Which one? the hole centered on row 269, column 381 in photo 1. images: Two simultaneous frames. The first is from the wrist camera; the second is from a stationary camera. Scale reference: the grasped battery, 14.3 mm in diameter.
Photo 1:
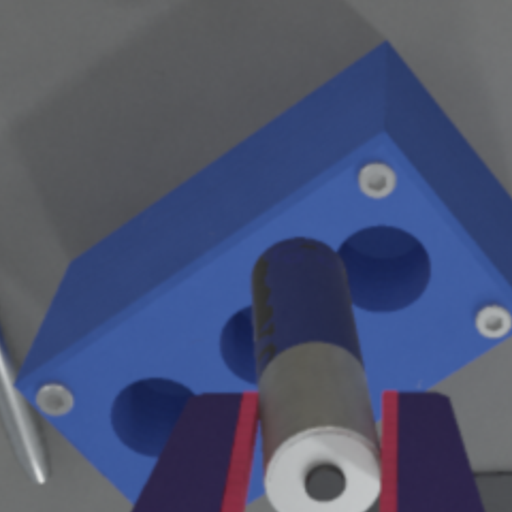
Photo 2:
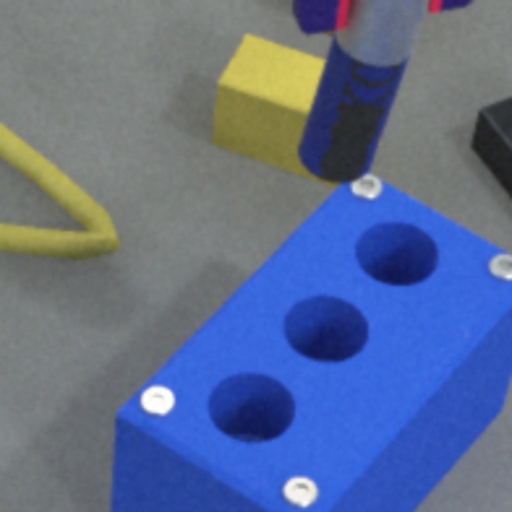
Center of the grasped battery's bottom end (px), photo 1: (298, 278)
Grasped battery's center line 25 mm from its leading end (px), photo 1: (310, 367)
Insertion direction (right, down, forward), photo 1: [-0.04, -0.38, 0.92]
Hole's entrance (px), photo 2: (397, 253)
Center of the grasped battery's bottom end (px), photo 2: (334, 157)
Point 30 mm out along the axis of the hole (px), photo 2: (418, 147)
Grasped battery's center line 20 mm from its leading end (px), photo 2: (359, 80)
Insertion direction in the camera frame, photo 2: [-0.02, 0.52, 0.85]
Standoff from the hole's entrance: 20.5 mm
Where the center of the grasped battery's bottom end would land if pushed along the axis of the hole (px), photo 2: (322, 229)
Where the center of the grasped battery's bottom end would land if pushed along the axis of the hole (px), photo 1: (306, 218)

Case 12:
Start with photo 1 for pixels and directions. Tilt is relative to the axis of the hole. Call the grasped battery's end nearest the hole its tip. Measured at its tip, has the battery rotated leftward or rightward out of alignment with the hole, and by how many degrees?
Leftward, 7°

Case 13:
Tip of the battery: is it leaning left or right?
Left.

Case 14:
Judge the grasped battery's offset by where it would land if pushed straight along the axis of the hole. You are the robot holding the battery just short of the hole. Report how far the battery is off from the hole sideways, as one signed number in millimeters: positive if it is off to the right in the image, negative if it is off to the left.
-13.0 mm

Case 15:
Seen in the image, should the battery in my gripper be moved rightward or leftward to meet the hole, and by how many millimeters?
Rightward, 13.0 mm

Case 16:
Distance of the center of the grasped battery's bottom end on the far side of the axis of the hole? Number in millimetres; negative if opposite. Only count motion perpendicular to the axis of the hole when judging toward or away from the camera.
-8.4

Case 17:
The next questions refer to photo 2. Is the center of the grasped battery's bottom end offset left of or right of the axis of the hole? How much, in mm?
15.2 mm left

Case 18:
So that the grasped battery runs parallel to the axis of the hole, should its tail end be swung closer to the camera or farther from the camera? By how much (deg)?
3 degrees closer

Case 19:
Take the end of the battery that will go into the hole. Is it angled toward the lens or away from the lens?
Toward the lens

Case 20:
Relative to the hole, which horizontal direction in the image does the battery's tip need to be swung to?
Right

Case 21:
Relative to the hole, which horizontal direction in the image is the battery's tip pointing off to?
Left
